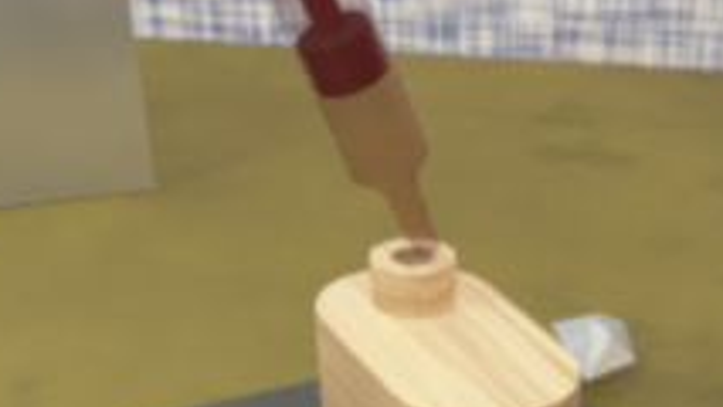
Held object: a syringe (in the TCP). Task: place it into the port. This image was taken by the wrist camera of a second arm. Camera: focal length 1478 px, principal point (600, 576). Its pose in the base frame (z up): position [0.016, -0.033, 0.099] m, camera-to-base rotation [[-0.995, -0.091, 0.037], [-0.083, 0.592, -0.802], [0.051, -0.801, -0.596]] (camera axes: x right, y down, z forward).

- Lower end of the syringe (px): (427, 249)
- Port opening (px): (412, 256)
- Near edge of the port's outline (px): (412, 265)
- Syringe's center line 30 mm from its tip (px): (334, 34)
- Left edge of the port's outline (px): (390, 256)
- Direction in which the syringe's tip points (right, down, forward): [0.28, 0.67, 0.69]
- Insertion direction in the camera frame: [-0.05, 0.80, 0.60]
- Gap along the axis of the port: 2.2 mm
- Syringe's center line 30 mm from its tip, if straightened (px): (422, 9)
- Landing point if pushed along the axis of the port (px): (427, 265)
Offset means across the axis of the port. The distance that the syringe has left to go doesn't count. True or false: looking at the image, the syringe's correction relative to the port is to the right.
False
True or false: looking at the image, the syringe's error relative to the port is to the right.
True
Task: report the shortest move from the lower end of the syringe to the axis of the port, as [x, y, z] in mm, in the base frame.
[2.4, -2.4, 0.0]
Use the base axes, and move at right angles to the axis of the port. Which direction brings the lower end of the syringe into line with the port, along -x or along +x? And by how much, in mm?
+x, 2.4 mm
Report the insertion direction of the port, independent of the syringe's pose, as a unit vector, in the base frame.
[0.00, 0.00, -1.00]
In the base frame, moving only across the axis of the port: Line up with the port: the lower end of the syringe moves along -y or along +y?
-y
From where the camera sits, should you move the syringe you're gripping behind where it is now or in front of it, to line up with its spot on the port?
Behind
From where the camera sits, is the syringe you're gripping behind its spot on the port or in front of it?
In front
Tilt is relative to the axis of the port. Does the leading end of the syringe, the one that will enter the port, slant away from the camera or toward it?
away
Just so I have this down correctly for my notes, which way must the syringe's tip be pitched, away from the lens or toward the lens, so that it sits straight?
Toward
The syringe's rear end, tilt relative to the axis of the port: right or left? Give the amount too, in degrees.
Left, 20°
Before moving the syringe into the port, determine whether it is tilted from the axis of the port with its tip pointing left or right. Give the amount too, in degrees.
Right, 20°
